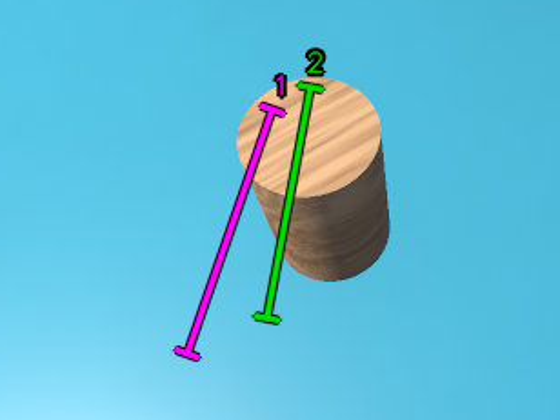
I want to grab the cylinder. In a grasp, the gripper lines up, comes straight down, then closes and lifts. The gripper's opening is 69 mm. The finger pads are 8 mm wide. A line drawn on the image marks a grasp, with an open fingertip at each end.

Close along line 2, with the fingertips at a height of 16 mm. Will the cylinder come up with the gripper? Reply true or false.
true
